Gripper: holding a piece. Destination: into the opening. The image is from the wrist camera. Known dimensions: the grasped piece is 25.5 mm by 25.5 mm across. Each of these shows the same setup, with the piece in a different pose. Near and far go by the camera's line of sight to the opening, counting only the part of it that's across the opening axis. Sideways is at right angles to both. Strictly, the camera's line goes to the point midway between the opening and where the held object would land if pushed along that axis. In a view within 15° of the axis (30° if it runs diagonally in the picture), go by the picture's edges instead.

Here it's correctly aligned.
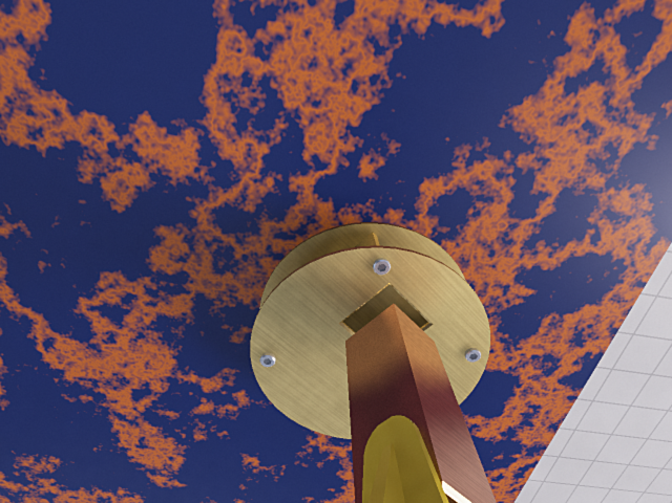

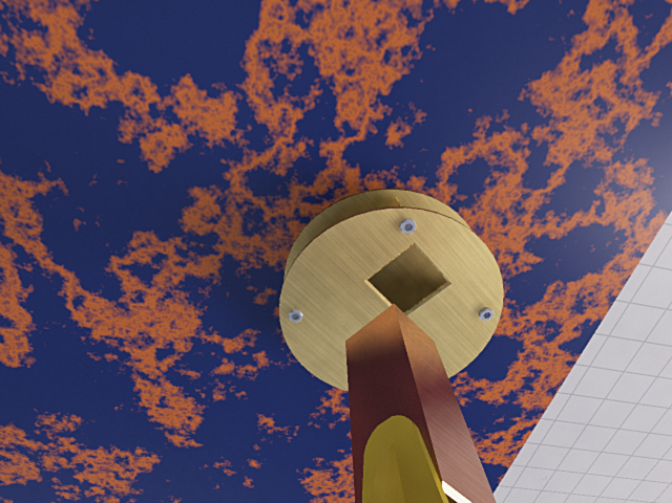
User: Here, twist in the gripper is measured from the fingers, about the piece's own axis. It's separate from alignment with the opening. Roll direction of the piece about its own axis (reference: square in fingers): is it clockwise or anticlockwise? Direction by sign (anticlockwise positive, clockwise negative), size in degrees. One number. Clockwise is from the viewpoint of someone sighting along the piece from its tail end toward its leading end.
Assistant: 0

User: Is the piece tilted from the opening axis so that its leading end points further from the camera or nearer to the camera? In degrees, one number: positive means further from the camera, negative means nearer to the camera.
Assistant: +1

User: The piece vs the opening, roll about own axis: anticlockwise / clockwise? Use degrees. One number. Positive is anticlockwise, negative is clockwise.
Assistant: +2
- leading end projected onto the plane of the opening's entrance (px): [380, 300]
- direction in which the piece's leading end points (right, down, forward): [-0.02, -0.42, 0.91]

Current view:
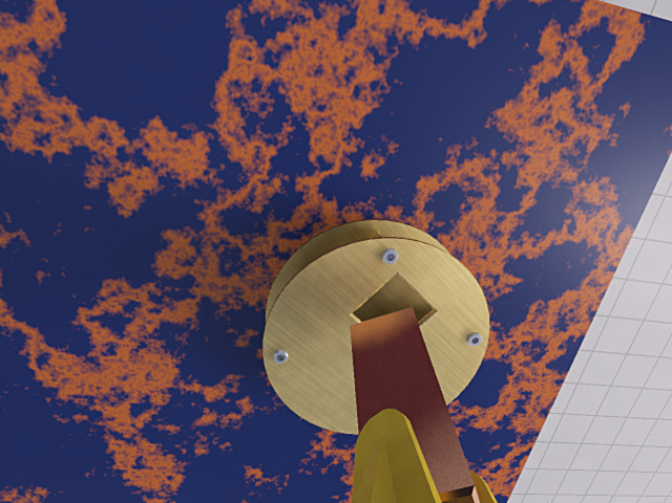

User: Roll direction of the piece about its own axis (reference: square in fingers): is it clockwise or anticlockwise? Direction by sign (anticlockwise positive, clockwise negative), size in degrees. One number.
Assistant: -24

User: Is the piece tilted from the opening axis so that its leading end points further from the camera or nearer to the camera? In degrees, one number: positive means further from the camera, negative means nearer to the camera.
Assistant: -1

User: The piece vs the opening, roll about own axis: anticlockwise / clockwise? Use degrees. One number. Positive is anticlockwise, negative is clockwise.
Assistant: -24
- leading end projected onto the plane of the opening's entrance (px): [378, 315]
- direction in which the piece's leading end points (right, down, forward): [-0.02, -0.42, 0.91]

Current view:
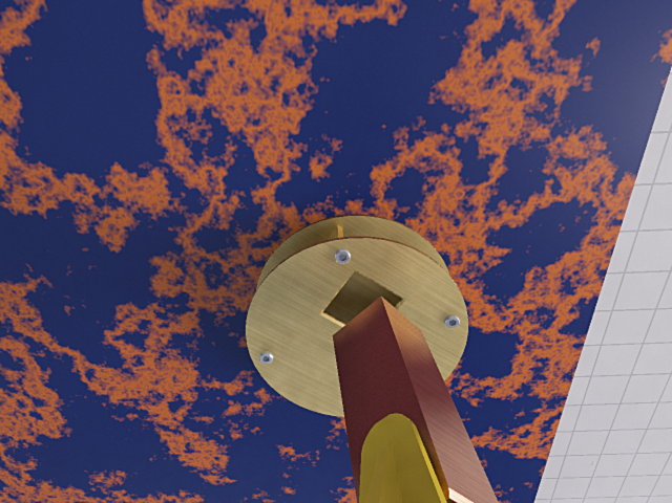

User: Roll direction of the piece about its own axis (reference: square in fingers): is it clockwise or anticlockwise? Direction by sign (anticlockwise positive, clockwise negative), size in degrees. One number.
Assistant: 0

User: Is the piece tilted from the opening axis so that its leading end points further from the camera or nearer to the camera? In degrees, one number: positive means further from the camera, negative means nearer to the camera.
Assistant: -4

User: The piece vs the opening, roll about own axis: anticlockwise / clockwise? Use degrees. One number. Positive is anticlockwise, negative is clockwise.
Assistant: -13
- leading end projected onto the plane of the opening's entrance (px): [371, 296]
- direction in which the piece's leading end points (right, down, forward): [-0.11, -0.49, 0.87]

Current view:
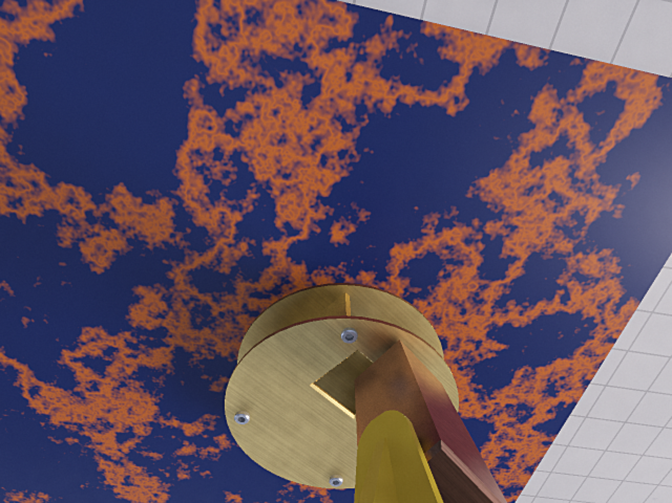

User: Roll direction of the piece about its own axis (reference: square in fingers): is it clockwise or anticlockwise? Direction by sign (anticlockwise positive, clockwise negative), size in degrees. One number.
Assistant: -2

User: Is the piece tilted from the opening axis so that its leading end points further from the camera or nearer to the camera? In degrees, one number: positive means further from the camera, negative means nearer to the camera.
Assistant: +20

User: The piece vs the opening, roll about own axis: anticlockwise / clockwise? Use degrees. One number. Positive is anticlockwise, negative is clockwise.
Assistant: 0
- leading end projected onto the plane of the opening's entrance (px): [395, 370]
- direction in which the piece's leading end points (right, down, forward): [0.03, -0.10, 0.99]

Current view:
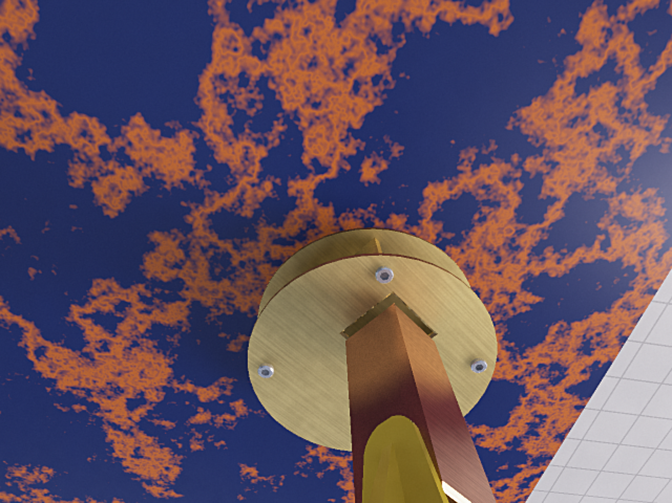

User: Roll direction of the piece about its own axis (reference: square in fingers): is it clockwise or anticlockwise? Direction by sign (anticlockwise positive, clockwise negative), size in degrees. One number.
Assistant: 0

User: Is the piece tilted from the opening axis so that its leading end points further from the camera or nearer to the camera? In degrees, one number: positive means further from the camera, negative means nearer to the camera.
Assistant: 0

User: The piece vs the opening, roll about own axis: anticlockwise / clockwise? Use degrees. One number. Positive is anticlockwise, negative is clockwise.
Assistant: 0
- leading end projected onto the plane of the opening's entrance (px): [388, 333]
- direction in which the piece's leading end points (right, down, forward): [-0.02, -0.42, 0.91]

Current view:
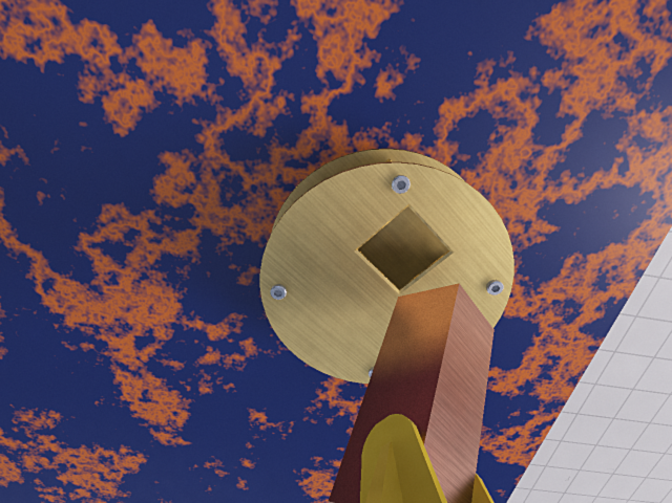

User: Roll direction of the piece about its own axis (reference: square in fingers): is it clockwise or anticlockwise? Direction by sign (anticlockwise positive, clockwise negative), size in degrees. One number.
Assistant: -6

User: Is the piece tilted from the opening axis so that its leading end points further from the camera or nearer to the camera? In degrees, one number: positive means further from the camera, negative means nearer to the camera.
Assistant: -10

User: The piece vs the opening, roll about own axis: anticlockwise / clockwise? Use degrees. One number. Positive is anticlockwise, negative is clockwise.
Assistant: -6
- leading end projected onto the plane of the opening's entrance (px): [431, 281]
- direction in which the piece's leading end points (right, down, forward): [0.36, -0.68, 0.64]

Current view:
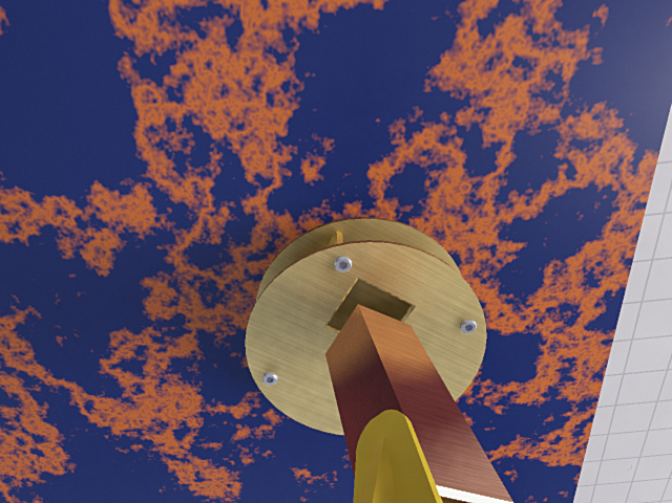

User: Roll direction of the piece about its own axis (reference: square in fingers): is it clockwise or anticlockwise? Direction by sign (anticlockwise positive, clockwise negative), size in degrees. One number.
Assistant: +17

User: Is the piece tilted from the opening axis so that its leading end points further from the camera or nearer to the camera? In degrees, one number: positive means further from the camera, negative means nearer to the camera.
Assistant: -2

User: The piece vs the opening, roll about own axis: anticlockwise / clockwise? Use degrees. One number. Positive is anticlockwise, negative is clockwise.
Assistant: -1
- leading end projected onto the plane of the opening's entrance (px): [364, 320]
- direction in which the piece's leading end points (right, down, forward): [-0.18, -0.43, 0.88]
